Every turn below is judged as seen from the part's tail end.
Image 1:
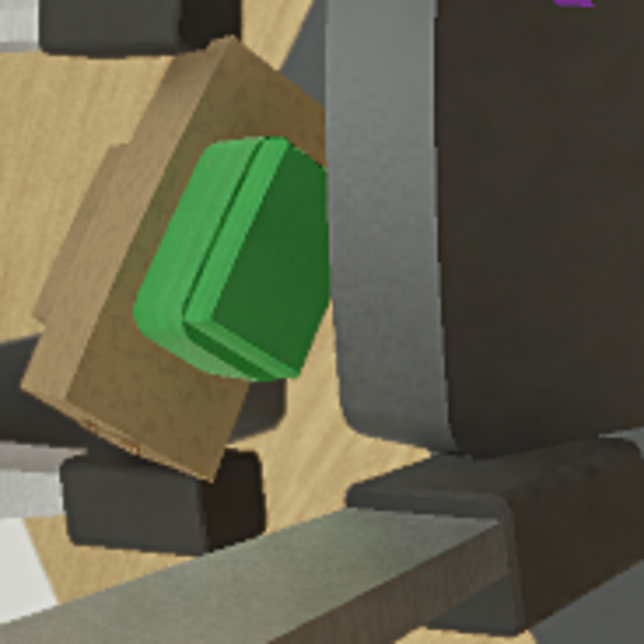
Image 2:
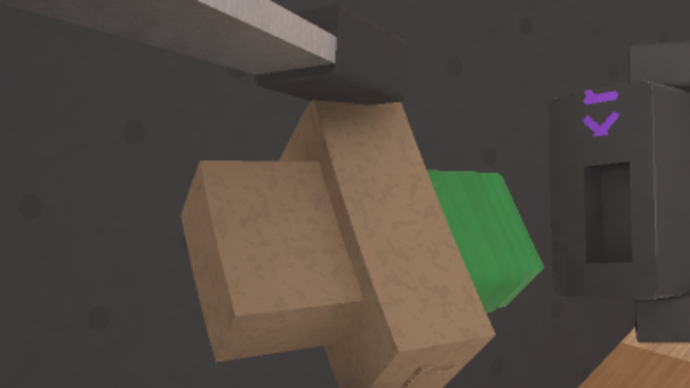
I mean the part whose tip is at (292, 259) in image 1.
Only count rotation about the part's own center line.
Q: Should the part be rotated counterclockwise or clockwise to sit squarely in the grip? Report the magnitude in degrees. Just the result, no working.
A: Clockwise, 32°

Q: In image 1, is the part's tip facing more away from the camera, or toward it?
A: Toward

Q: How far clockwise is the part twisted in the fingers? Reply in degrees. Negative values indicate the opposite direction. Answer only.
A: -32
